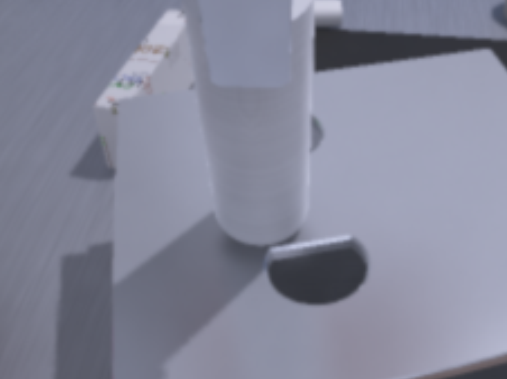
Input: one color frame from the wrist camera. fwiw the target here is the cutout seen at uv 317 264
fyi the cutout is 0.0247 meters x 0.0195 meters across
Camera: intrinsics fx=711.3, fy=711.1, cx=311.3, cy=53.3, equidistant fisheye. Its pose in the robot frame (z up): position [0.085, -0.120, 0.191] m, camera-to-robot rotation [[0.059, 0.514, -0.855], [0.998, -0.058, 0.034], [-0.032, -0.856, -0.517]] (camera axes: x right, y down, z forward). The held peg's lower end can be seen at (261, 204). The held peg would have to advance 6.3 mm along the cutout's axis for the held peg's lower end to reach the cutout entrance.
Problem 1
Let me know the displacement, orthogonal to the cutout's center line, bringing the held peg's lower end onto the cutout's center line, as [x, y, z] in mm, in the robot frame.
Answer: [16.0, 13.0, 0.0]
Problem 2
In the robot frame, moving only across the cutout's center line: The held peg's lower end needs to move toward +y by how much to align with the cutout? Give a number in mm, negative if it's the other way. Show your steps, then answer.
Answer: Move to the right ≈ 12.7 mm, along [-0.02, 1.00, 0.00]
Move further from the camera ≈ -16.3 mm, along [-1.00, -0.02, 0.00]
y: 12.7 × 1.0 + -16.3 × -0.02 = 13.0 mm
Final answer: 13.0
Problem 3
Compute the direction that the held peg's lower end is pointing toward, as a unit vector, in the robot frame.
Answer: [-0.25, -0.04, -0.97]
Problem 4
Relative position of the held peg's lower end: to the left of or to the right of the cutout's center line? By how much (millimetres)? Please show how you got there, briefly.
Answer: Lower end at (261, 204), cutout at (317, 264)
Gap along the axis ≈ 6.3 mm
Pushed straight in, it lands at (263, 221)
Its miss has a component of 50.6 px to the left
Scale that way ≈ 3.98 px/mm
Offset = 50.6 / 3.98 = 12.7 mm
Final answer: 12.7 mm left
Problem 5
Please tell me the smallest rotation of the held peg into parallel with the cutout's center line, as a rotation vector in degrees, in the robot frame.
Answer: [2, -14, 0]
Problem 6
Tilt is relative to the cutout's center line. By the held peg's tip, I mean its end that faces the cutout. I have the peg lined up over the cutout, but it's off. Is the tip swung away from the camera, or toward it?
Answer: Away from the camera.
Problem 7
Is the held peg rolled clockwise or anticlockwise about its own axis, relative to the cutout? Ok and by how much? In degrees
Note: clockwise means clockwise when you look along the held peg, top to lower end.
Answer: 11° clockwise
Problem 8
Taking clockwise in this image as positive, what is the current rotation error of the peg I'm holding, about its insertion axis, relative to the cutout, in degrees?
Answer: +11°
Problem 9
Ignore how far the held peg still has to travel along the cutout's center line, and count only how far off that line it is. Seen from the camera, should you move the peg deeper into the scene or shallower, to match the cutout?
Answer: Shallower
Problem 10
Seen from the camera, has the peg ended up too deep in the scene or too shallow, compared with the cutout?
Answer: Too deep
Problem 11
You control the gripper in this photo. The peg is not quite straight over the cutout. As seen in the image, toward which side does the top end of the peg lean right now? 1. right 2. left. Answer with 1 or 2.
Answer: 1
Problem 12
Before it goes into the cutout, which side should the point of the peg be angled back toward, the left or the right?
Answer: It should be angled back toward the right.
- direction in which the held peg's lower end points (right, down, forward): [-0.02, 0.70, 0.71]
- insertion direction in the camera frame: [0.03, 0.86, 0.52]
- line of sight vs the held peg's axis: 32°
